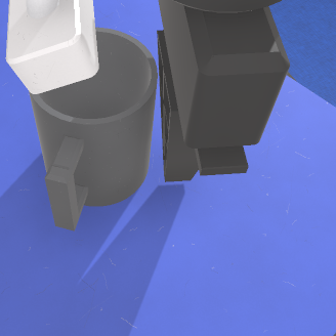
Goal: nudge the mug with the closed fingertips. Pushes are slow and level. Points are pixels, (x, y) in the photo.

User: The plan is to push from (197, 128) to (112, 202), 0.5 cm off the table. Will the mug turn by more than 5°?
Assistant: Yes
